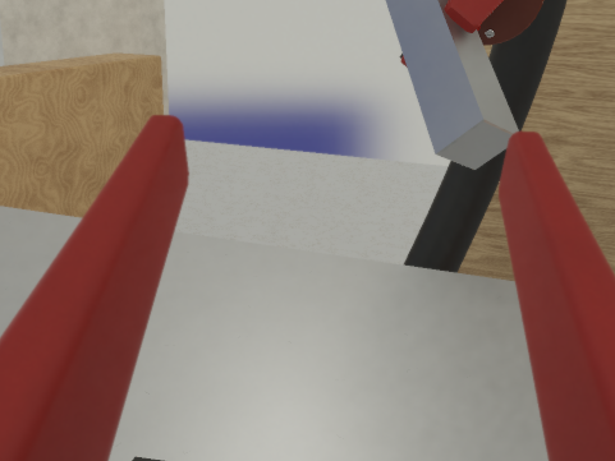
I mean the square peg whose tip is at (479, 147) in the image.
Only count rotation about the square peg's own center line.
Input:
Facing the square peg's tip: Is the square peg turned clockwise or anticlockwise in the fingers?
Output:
clockwise
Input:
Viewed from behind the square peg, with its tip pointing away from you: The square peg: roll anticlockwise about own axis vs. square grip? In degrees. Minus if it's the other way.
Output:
10
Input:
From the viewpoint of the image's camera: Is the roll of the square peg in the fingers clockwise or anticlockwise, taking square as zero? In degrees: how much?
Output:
clockwise, 10 degrees
